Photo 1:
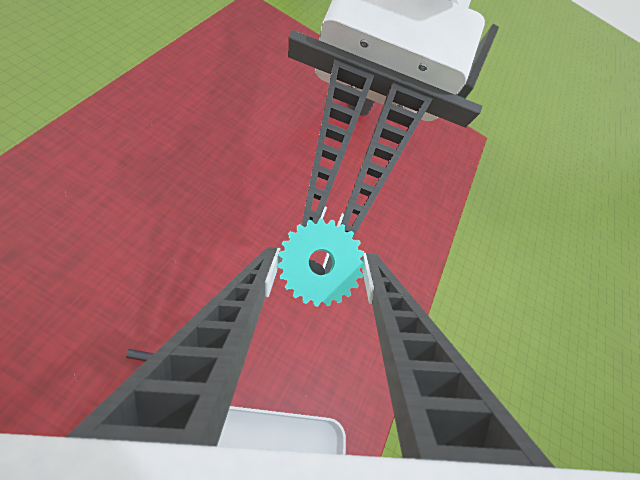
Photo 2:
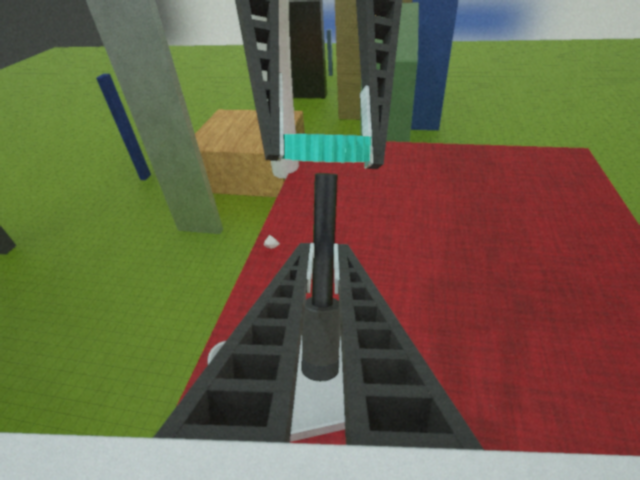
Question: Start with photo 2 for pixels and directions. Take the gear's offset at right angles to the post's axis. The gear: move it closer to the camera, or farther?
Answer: Farther
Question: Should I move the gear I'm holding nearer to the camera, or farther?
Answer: I should move it farther.
